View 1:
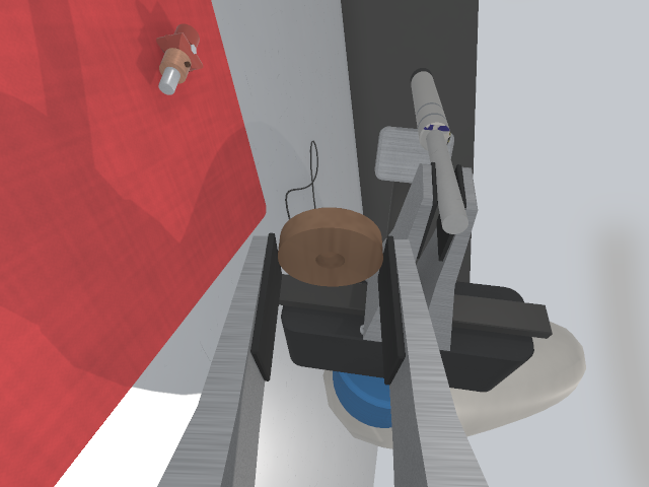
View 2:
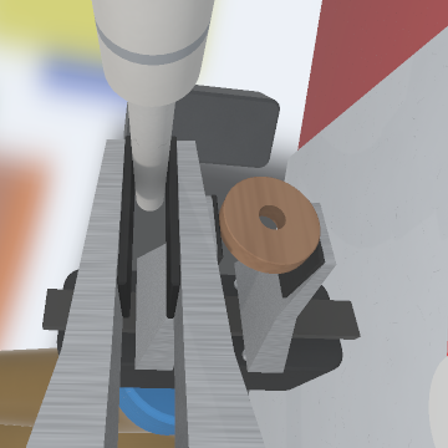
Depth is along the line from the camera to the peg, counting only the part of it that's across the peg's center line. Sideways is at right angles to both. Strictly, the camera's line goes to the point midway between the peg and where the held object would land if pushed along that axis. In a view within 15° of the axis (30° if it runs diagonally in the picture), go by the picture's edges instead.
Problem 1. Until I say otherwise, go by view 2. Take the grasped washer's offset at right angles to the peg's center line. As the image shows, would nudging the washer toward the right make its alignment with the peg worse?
Yes
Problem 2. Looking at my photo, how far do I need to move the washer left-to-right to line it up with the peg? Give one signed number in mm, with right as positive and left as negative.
-28.0 mm
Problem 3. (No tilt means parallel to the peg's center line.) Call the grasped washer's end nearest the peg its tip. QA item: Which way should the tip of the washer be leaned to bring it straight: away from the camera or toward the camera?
The tip should be leaned 16.0° toward the camera.
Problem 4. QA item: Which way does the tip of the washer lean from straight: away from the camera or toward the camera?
The tip leans 16.0° away from the camera.
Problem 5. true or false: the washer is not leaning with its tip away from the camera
false
